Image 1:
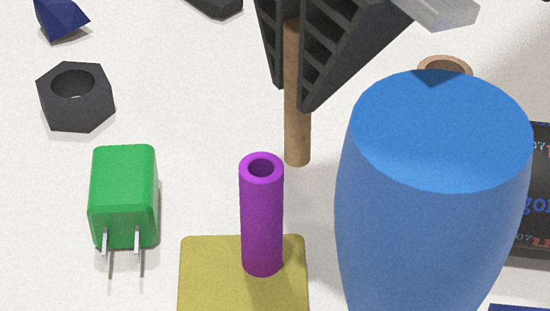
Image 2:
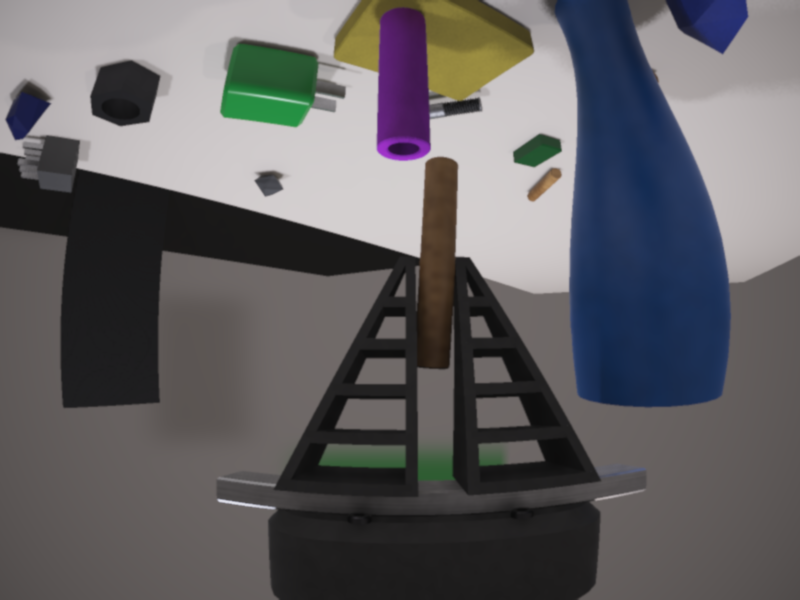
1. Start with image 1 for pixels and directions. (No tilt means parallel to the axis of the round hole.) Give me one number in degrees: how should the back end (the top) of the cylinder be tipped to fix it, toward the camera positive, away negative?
+4°
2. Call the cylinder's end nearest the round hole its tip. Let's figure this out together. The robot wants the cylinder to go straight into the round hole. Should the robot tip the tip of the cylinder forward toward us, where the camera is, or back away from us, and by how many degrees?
Back away from us, 4 degrees.
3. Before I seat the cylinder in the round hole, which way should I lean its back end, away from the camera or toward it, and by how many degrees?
Toward the camera, by 4 degrees.
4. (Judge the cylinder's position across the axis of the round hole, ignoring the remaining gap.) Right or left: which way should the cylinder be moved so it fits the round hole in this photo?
left
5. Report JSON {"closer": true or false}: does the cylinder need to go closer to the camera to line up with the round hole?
{"closer": false}
